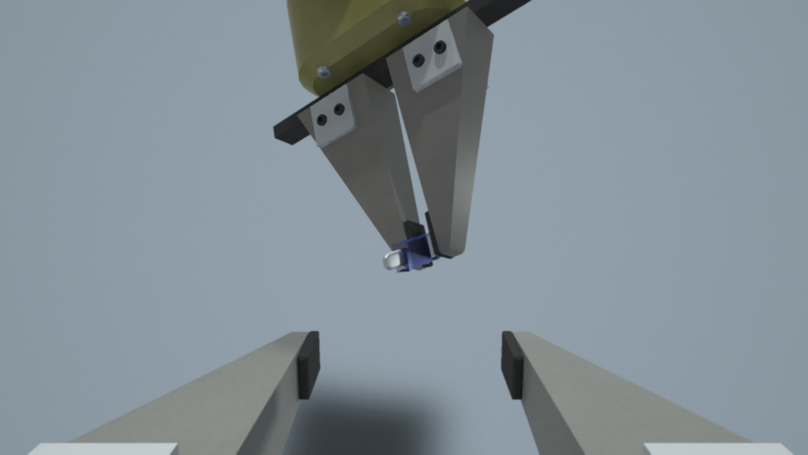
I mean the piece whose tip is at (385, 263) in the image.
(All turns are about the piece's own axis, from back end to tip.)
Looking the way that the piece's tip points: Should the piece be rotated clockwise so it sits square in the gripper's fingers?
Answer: Yes

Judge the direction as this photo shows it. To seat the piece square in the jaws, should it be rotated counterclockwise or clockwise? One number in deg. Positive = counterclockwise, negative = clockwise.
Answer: 14.6
